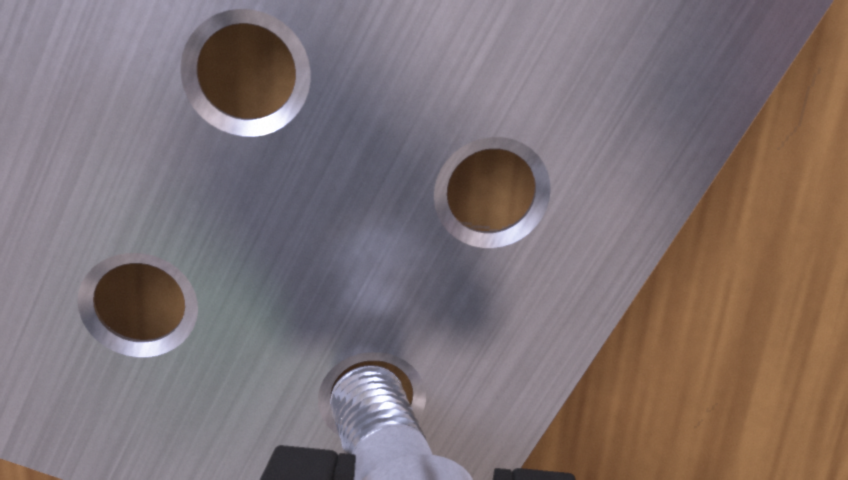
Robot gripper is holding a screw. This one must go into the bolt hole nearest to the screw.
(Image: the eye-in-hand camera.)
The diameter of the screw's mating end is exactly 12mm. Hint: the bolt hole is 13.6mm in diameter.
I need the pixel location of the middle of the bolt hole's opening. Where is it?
[372, 399]
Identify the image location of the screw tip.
[366, 396]
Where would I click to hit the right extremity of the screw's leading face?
[401, 390]
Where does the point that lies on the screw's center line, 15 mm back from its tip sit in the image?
[387, 452]
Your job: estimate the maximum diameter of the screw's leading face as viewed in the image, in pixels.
73 px
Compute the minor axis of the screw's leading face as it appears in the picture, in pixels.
60 px
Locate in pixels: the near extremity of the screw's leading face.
[363, 365]
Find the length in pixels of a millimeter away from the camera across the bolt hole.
5.2
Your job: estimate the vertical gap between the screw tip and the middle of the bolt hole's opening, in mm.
2 mm
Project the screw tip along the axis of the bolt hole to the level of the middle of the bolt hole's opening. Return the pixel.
[365, 389]
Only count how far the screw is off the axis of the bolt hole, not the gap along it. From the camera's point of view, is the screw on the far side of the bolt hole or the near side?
The near side
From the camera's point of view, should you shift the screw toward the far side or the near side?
The far side
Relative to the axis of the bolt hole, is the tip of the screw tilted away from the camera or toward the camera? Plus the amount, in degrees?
Toward, 1°
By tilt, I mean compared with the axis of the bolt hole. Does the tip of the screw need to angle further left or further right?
Further right
